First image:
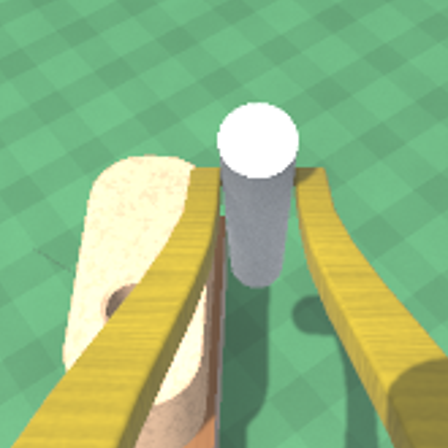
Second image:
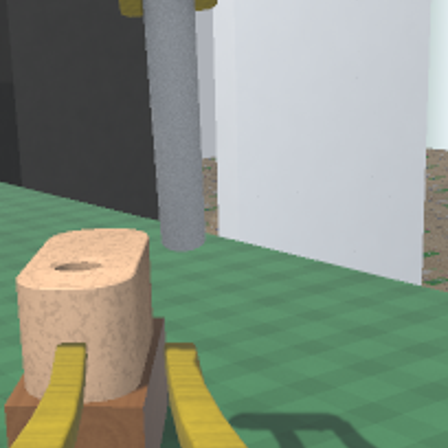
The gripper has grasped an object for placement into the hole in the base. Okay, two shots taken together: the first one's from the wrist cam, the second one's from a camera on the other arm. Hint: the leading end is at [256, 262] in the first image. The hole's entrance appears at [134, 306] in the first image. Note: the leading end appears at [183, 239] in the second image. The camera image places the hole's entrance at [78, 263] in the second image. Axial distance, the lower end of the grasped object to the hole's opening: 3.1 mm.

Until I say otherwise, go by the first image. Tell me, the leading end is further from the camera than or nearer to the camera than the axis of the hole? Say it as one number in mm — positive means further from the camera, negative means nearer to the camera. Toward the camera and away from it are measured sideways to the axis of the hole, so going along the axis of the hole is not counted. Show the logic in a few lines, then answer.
The first image: leading end at [256, 262], hole at [134, 306]
The second image: leading end at [183, 239], hole at [78, 263]
Let g be the gap along the axis, d the offset away from the first image's camera, and s the offset to the right in the first image
s ≈ 26.5 mm
In the first image it looks 4.2 mm out along the axis: 0.49 g + 0.86 d - 0.12 s = 4.2
In the second image it looks 4.3 mm out along the axis: 0.97 g + 0.25 d - 0.01 s = 4.3
Solving: g = 2.9 mm, d = 6.9 mm
So: 6.9

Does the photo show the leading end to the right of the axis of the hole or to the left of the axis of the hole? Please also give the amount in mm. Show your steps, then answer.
Leading end at [256, 262], hole at [134, 306]
Gap along the axis ≈ 3.1 mm
Pushed straight in, it lands at [256, 269]
Its miss has a component of 124.7 px to the right
Scale that way ≈ 4.7 px/mm
Offset = 124.7 / 4.7 = 26.5 mm
So: 26.5 mm right

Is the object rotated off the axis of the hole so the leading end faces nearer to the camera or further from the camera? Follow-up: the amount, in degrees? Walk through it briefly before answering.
If it were straight, the object would be seen about 31° from end-on
It's seen about 13° from end-on
Its upper end leans 31 - 13 = 18° nearer to the camera, so its leading end points further from the camera
So: 18 degrees further

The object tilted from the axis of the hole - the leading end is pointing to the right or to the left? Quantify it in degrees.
2 degrees right
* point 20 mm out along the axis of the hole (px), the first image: [125, 255]
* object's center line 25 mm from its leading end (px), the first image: [257, 232]
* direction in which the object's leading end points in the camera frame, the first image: [0.08, 0.38, 0.92]
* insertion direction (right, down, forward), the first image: [0.05, 0.66, 0.75]
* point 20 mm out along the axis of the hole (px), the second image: [73, 184]
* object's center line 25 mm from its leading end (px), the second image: [177, 149]
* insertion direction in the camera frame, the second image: [0.07, 0.96, 0.26]
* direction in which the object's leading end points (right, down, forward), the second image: [0.13, 0.83, 0.55]
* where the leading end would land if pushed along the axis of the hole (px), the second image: [183, 251]

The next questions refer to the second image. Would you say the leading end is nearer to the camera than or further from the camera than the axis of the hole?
further

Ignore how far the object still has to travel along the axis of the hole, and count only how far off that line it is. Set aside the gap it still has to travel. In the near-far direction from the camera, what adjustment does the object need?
Move it nearer the camera.
